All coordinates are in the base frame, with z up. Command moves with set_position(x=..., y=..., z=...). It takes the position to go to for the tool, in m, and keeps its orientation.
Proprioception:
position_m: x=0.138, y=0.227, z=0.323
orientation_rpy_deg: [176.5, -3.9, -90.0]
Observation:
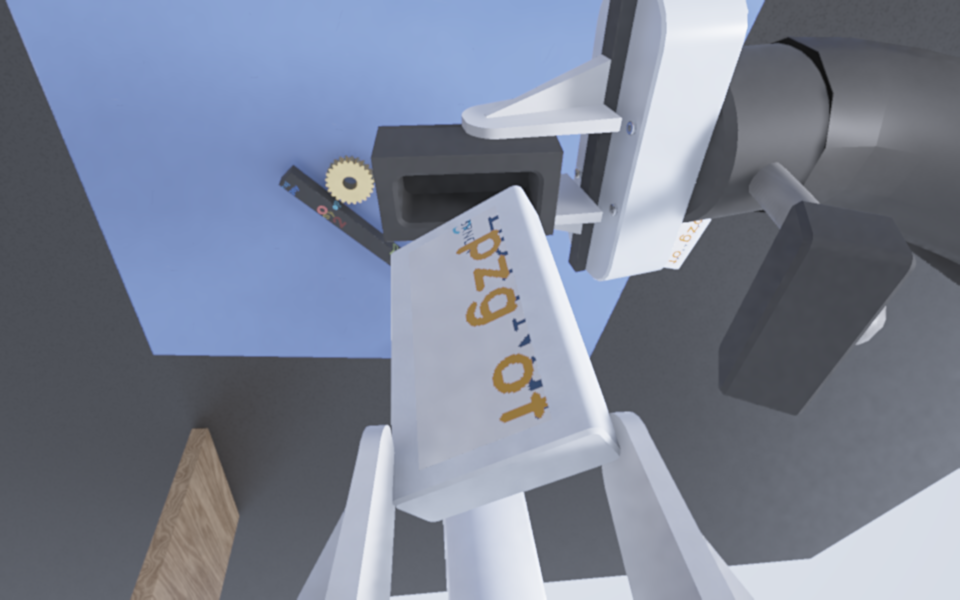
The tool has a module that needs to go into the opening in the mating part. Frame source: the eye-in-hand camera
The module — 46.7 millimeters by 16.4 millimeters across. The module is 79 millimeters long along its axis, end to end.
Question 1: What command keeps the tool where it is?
set_position(x=0.138, y=0.227, z=0.323)
